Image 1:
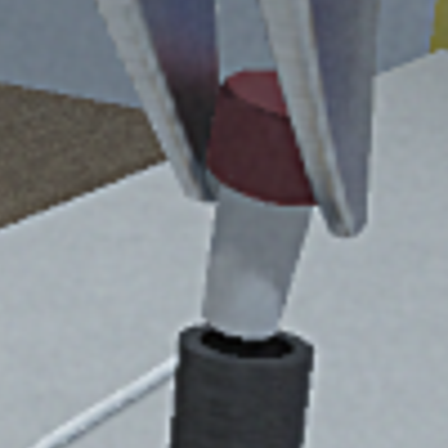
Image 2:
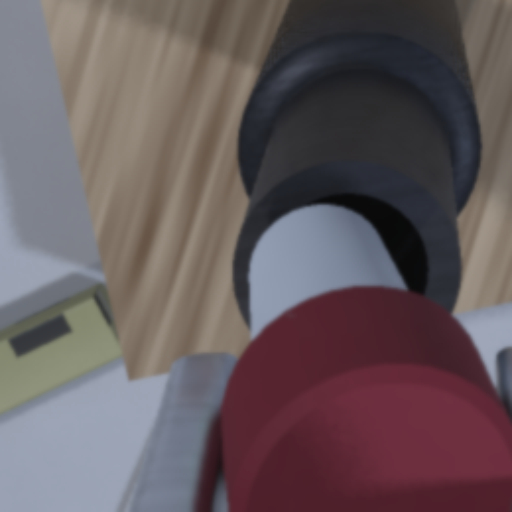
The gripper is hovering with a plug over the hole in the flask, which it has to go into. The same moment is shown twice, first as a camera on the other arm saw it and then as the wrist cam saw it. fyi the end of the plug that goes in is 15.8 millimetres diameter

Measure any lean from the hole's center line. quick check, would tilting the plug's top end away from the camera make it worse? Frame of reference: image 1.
no
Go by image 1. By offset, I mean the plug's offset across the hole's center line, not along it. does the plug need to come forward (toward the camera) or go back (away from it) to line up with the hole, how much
forward, 2.8 mm
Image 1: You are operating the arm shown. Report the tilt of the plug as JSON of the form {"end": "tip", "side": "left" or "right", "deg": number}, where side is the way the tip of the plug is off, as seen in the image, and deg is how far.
{"end": "tip", "side": "left", "deg": 6.2}
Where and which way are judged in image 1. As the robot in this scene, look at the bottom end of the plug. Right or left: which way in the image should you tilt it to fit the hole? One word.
right
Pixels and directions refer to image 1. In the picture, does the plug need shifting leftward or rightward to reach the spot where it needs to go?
It needs shifting rightward.
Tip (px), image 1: (239, 318)
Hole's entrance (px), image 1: (246, 343)
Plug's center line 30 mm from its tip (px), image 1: (276, 155)
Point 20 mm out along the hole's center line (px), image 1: (258, 228)
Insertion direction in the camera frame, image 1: [-0.12, 0.90, 0.41]
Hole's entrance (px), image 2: (347, 271)
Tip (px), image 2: (318, 268)
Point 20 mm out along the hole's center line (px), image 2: (339, 354)
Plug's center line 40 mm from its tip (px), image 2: (382, 505)
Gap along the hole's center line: 3.4 mm
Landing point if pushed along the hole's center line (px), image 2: (320, 256)
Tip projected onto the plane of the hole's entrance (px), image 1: (237, 337)
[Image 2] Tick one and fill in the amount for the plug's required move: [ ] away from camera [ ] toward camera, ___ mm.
Away from camera, 1.2 mm
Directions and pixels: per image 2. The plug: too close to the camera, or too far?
Too close
